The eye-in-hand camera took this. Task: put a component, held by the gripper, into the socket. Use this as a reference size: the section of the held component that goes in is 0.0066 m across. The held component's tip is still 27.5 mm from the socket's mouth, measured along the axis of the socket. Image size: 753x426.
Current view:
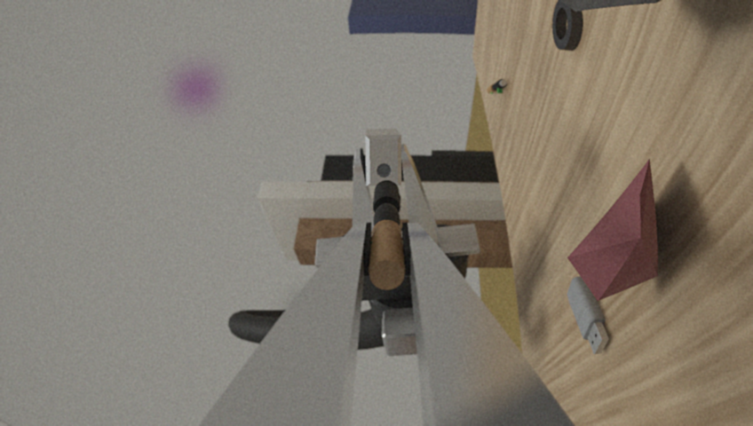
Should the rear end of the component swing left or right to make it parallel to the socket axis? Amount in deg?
Right, 2°
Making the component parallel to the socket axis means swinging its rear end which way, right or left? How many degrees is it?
Right, 2°
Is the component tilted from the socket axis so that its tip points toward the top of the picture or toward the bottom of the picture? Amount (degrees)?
Up, 4°
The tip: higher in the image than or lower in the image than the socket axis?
Lower
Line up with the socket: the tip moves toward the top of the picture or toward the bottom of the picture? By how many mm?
Up, 1.7 mm
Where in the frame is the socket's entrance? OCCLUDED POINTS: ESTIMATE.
(384, 170)
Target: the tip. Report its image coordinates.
(386, 187)
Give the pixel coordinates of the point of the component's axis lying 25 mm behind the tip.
(386, 208)
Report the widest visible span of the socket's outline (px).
14 px
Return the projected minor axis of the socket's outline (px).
14 px
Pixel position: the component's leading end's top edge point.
(386, 179)
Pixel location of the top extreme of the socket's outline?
(384, 163)
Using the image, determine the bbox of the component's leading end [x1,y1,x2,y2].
[378, 179, 394, 194]
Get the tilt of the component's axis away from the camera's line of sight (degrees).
17°
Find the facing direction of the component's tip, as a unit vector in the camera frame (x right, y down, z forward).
[0.02, -0.36, 0.93]
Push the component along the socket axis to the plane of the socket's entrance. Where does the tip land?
(384, 174)
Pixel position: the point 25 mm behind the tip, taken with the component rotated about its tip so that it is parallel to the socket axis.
(389, 203)
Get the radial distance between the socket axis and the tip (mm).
1.7 mm
